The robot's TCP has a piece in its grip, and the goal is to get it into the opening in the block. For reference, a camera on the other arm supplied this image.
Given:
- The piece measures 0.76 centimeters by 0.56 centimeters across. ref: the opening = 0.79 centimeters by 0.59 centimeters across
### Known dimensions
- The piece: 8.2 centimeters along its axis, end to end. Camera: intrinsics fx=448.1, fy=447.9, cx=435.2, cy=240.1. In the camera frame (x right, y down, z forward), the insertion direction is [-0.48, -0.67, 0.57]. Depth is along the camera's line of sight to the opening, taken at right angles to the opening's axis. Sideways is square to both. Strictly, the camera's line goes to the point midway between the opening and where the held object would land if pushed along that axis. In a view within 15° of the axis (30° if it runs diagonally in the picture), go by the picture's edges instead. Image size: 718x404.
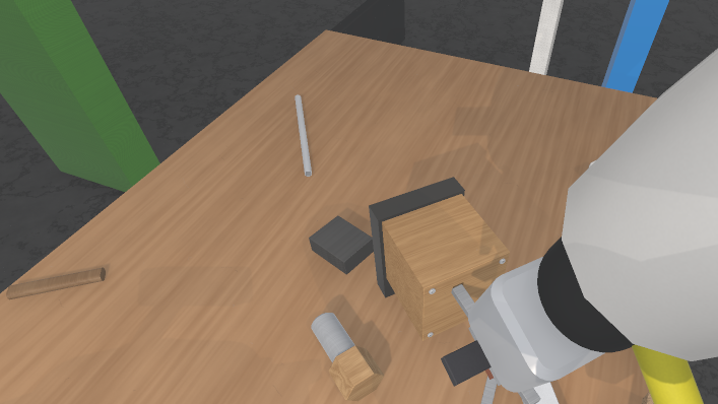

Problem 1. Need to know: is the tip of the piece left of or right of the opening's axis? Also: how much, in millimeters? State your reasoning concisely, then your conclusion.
Tip at (456, 288), opening at (457, 287)
Gap along the axis ≈ 0.5 mm
Pushed straight in, it lands at (456, 287)
Its miss has a component of 2.0 px left
Scale that way ≈ 1.57 px/mm
Offset = 2.0 / 1.57 = 1.3 mm
Answer: 1.3 mm left
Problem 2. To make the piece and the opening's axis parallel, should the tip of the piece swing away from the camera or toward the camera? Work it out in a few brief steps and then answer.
Tip at (456, 288)
50 mm back along its center line: (501, 354)
If it were straight, that would be at (500, 352)
The difference has a component of 2.7 px away from the camera
At about 0.57 px/mm, that's 2.7 / 0.57 = 4.7 mm
Its back end leans asin(4.7 / 50) = 5° that way, so its tip points toward the camera
Answer: away
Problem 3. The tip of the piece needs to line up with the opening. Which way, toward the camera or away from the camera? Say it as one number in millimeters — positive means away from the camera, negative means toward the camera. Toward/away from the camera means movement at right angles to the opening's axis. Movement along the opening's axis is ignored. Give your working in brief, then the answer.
Tip at (456, 288), opening at (457, 287)
Gap along the axis ≈ 0.5 mm
Pushed straight in, it lands at (456, 287)
Its miss has a component of 0.5 px toward the camera
Scale that way ≈ 0.75 px/mm
Offset = 0.5 / 0.75 = 0.7 mm
Answer: 0.7
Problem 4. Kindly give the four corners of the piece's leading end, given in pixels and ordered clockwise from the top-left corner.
(451, 288), (462, 283), (460, 288), (450, 292)
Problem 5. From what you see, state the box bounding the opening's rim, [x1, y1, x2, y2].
[452, 282, 463, 292]
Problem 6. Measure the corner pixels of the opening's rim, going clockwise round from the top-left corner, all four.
(452, 286), (463, 282), (462, 287), (452, 292)
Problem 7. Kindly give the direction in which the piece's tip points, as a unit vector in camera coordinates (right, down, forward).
[-0.50, -0.72, 0.49]
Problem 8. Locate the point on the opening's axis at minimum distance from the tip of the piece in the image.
(458, 287)
